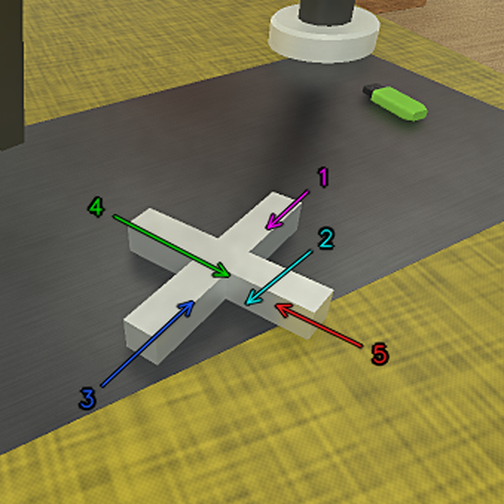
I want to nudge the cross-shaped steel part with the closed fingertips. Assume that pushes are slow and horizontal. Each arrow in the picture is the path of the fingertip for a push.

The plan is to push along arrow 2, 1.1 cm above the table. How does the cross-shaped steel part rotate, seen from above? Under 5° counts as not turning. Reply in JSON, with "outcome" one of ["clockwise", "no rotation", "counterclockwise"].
{"outcome": "clockwise"}
